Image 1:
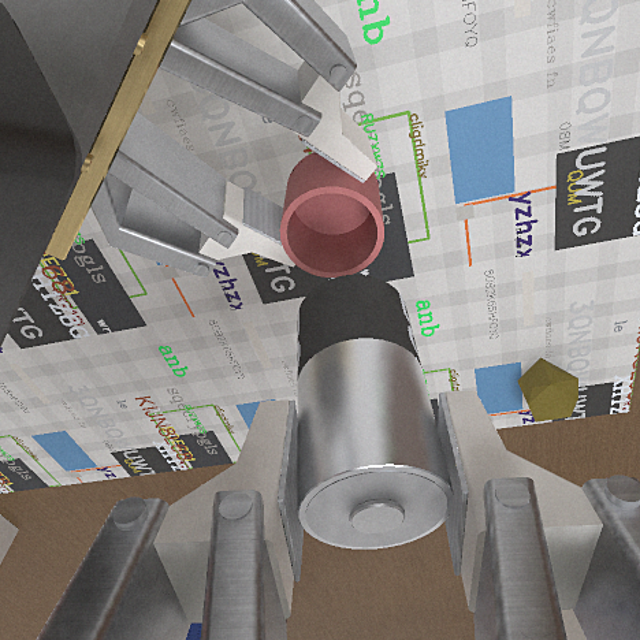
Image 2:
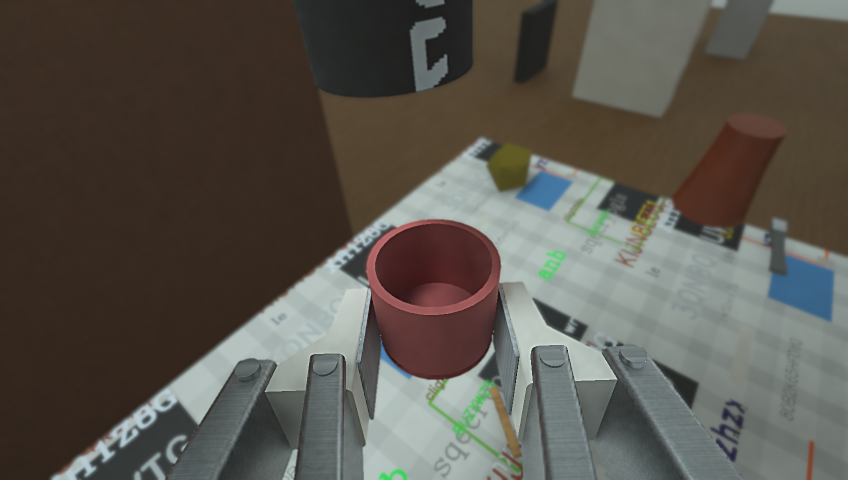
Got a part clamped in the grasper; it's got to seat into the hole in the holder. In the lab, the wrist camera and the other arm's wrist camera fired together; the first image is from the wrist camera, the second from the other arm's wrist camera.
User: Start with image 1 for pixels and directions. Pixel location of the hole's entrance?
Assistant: (332, 235)

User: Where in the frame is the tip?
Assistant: (352, 318)

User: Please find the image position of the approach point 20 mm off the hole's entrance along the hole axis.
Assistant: (331, 273)

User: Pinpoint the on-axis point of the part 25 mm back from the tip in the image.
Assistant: (362, 398)

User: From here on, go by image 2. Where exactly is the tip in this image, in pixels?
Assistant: (393, 71)

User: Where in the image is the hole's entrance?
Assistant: (433, 260)

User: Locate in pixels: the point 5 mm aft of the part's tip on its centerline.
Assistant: (389, 37)

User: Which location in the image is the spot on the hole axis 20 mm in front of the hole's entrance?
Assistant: (429, 189)

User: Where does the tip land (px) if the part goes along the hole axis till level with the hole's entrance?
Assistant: (411, 254)

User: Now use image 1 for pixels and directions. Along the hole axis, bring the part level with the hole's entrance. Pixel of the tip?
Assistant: (349, 227)

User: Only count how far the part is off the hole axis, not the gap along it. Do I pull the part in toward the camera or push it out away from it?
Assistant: Push it out away from the camera, 2.5 mm.

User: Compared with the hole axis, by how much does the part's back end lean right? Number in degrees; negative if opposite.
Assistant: 3.4

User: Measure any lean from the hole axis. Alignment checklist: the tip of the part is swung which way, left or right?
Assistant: left

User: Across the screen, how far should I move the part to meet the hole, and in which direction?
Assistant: 5.1 mm to the left

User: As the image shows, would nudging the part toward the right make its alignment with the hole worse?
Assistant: Yes

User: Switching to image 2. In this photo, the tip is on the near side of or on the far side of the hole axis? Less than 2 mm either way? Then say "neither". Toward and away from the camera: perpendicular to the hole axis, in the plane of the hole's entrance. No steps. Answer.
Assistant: far side

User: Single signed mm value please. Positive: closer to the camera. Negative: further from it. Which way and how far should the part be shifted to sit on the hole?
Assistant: 2.7
